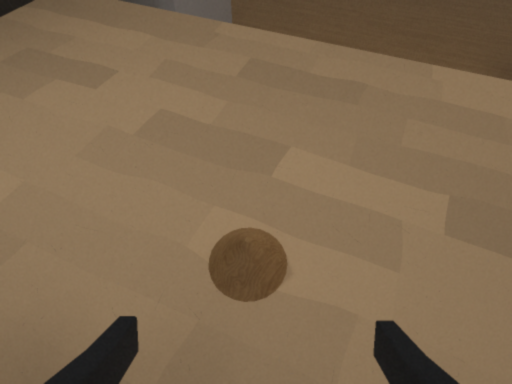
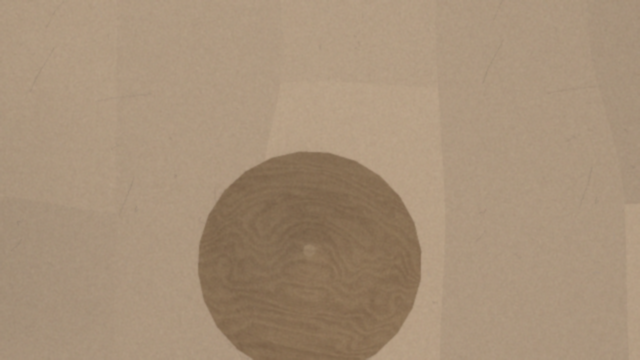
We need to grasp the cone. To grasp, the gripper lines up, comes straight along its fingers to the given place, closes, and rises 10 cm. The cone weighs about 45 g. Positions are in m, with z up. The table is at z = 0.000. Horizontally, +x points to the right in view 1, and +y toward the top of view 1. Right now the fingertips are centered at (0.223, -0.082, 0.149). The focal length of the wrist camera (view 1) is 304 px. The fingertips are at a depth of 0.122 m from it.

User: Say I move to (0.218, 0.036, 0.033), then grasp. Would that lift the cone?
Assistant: No.

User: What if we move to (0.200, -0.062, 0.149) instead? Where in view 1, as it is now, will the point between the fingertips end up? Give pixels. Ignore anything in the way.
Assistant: (202, 287)

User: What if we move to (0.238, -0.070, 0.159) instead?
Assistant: (294, 298)

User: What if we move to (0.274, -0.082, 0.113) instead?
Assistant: (358, 352)
